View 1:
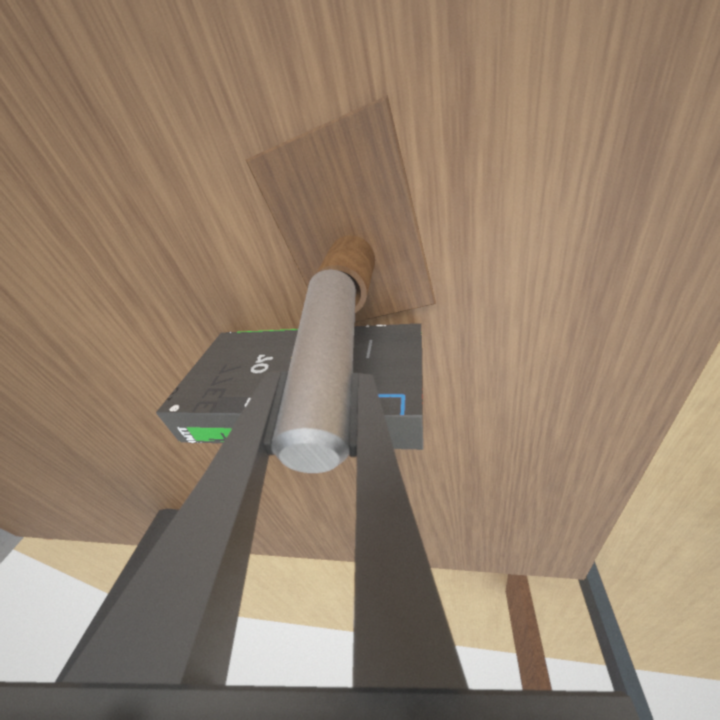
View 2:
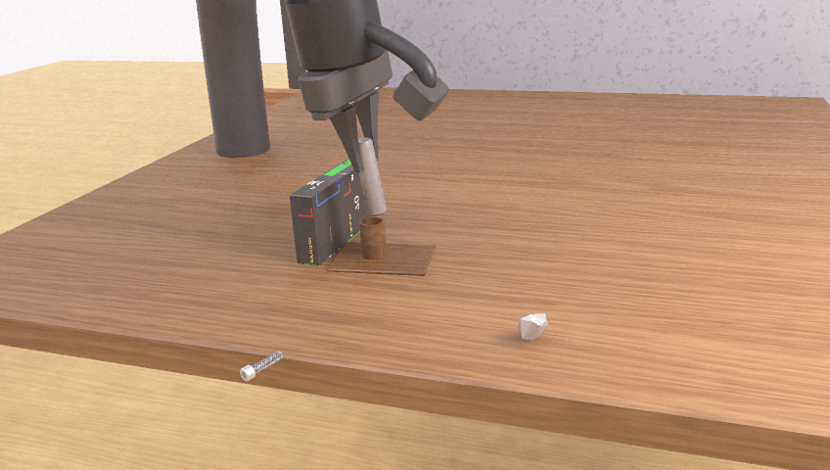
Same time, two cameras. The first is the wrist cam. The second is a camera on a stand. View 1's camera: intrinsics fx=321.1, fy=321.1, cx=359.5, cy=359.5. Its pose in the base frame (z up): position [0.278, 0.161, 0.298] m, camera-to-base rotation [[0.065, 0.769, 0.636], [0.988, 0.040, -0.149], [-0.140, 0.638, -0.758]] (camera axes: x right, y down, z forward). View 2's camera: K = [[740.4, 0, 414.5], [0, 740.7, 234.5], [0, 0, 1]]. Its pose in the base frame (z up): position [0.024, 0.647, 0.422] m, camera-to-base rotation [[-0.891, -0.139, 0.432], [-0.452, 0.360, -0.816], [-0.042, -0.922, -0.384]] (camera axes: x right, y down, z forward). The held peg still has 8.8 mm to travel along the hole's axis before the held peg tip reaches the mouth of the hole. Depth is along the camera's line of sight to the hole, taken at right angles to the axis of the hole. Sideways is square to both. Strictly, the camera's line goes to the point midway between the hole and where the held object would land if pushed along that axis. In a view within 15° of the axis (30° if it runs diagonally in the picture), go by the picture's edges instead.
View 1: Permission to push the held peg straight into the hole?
Not yet. Tilt the held peg's back end 8° left, pivoting on its tip. Shift the held peg 3 mm right and 6 mm away from the camera. Then guide it straight in.
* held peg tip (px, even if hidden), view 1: (332,287)
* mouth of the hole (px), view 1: (338,292)
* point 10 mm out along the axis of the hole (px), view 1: (333,305)
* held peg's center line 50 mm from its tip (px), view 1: (317,396)
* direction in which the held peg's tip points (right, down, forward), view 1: [0.01, -0.70, 0.72]
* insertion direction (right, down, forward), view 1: [0.14, -0.64, 0.76]
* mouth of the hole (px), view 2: (371,221)
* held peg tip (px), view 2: (377,212)
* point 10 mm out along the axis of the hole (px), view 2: (371,210)
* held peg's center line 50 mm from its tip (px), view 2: (365,158)
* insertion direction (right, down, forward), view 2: [0.04, 0.92, 0.38]
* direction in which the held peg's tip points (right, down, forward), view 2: [0.17, 0.88, 0.44]
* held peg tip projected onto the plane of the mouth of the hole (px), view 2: (378,222)
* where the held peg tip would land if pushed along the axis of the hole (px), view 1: (337,276)
